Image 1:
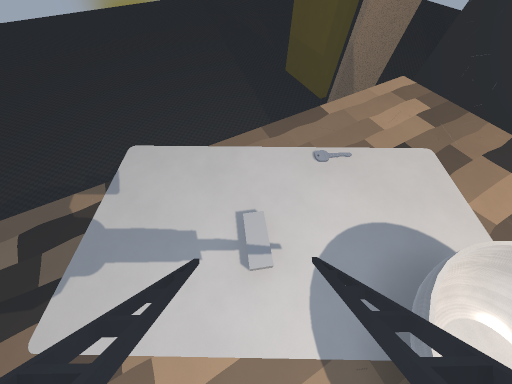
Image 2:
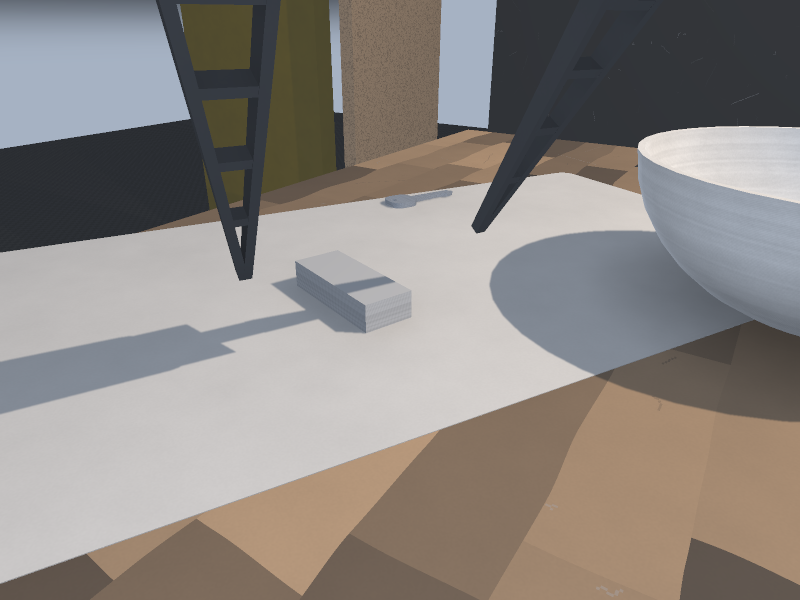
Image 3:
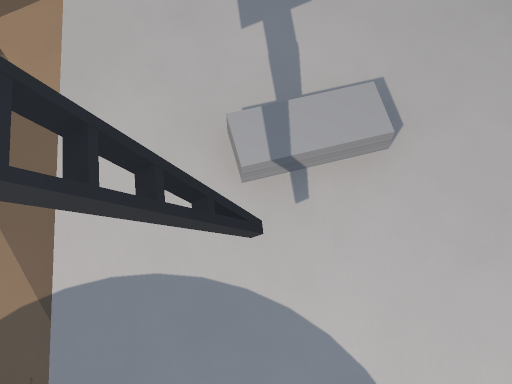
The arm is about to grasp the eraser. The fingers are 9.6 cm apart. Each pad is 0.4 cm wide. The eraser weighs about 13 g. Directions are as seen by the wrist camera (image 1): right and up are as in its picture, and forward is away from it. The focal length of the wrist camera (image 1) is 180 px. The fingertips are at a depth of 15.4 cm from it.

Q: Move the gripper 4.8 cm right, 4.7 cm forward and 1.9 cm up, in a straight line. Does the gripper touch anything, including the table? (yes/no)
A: yes

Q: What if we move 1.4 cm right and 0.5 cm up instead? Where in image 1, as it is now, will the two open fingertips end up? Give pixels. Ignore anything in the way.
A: (215, 255) and (327, 253)

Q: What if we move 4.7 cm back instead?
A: (174, 291) and (336, 289)
